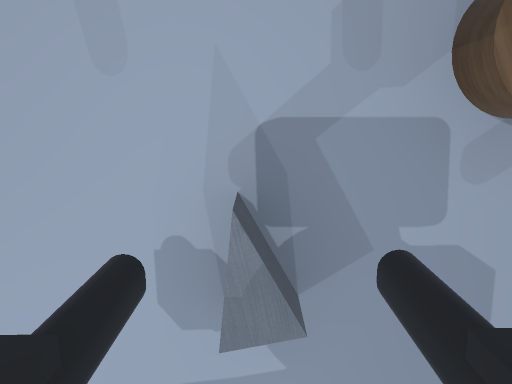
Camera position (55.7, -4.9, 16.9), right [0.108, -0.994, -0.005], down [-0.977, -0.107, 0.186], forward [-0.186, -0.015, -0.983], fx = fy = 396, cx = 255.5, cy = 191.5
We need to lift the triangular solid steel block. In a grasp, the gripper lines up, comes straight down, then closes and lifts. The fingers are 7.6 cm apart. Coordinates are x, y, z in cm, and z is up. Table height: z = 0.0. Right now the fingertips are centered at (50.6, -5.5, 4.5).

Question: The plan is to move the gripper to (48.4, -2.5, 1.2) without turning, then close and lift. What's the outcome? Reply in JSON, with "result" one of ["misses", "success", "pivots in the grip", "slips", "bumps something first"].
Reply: {"result": "bumps something first"}

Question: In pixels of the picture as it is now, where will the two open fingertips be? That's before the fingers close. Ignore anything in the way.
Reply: (94, 287) and (273, 285)

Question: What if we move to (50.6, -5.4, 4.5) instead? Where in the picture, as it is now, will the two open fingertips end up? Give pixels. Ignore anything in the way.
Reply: (141, 277) and (370, 273)
